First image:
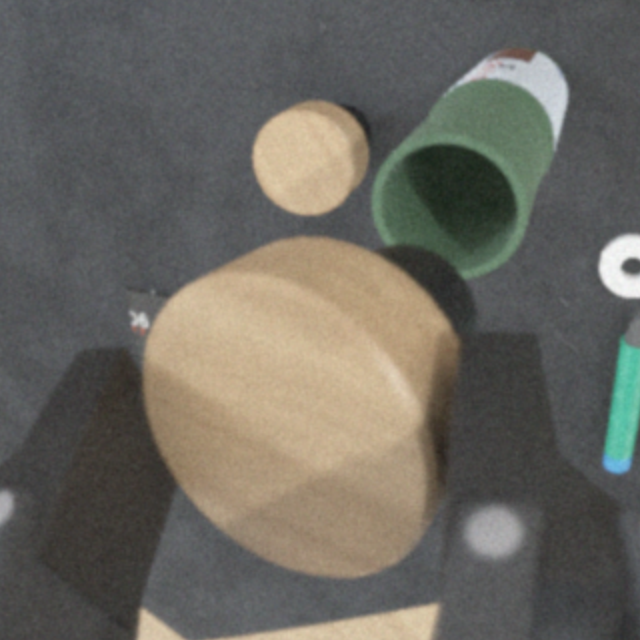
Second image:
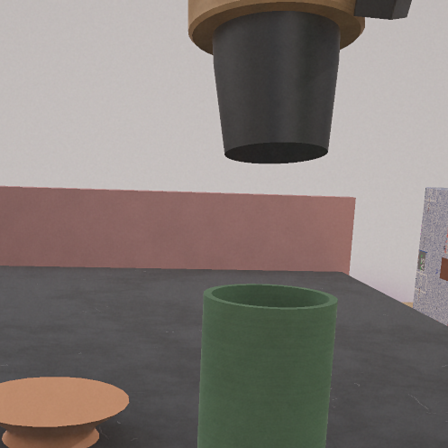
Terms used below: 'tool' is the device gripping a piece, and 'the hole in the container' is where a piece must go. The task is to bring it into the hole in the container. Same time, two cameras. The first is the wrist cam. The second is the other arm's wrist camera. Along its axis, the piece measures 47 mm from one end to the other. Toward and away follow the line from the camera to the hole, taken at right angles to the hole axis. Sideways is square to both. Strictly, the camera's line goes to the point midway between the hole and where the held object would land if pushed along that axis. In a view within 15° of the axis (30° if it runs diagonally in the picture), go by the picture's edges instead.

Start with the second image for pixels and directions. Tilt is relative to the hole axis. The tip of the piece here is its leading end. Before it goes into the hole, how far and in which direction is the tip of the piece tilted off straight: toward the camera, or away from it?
12.0° toward the camera
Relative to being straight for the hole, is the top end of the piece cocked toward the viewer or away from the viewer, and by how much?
Away from the viewer, 12.0°
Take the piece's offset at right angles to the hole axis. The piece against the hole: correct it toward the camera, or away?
away
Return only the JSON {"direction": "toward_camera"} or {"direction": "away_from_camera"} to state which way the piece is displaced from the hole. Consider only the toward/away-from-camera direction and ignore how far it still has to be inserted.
{"direction": "toward_camera"}
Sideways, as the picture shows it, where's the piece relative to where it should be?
Too far left
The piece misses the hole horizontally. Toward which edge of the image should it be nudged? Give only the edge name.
right
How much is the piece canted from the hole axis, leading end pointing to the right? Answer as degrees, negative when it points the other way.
3.7
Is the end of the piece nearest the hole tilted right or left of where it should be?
right
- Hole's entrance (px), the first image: (447, 209)
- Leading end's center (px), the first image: (408, 313)
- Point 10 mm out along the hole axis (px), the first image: (437, 227)
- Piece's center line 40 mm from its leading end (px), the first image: (295, 420)
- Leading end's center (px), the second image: (275, 153)
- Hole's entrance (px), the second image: (270, 295)
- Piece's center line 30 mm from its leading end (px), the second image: (275, 34)
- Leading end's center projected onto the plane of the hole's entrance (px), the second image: (267, 298)
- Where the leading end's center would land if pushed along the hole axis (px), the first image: (451, 229)
